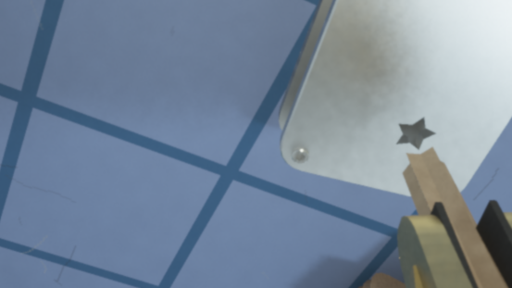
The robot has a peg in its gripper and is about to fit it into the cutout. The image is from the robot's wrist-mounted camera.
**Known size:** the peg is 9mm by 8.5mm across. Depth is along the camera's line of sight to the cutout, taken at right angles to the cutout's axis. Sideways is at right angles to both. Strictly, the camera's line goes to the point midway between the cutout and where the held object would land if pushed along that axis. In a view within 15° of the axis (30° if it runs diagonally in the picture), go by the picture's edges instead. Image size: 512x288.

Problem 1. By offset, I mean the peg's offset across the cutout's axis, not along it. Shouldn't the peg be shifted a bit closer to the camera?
No
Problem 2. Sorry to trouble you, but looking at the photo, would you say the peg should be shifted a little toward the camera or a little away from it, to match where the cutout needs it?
away
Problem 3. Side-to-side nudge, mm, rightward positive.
1.3 mm
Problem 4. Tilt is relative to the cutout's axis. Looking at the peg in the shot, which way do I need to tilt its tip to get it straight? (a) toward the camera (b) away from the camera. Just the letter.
b
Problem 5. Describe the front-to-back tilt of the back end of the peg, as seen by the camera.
Leaning away from the camera
